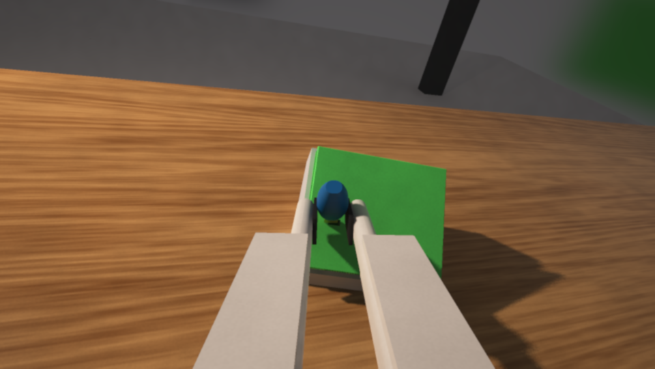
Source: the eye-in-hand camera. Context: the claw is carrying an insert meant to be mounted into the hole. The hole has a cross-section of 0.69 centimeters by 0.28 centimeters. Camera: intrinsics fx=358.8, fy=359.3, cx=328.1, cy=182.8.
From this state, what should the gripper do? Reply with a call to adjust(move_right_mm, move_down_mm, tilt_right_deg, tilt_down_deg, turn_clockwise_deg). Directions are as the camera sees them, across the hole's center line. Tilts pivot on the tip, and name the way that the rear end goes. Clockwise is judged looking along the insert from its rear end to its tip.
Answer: adjust(1.3, 0.6, 8, 13, 6)
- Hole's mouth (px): (333, 221)
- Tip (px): (330, 220)
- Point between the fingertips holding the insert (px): (331, 209)
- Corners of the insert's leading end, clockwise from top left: (324, 217), (337, 218), (337, 223), (324, 222)
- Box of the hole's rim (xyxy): [325, 218, 340, 225]
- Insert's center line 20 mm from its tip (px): (332, 204)
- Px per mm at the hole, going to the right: 2.0
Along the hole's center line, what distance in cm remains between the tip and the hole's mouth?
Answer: Unclear when looking along the axis: roughly 0.00 to 0.70 cm. A side view would settle it.
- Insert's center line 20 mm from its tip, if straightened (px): (338, 214)
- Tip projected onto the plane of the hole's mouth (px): (330, 220)
